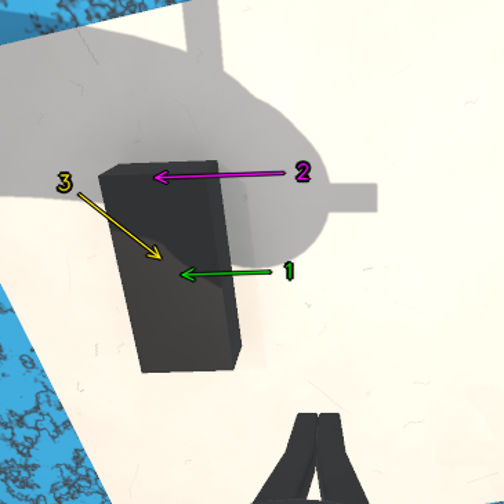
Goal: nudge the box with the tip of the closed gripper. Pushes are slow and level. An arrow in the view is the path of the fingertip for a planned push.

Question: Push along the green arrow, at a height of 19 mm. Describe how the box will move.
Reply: It slides along with almost no turn.
